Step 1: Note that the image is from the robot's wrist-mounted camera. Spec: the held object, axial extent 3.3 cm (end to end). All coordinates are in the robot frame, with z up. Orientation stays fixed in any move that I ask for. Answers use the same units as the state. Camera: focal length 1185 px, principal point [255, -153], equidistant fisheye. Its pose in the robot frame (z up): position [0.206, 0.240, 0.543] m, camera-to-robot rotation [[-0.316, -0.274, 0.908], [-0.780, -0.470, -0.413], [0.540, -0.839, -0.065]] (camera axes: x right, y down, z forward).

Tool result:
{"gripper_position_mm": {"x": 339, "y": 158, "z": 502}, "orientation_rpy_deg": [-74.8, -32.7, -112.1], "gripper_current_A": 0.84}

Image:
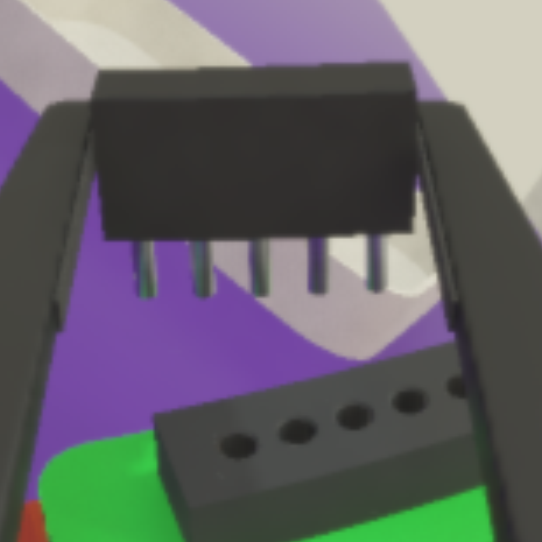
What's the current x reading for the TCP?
339
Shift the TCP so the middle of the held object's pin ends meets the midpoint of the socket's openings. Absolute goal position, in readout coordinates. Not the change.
{"x": 320, "y": 148, "z": 498}
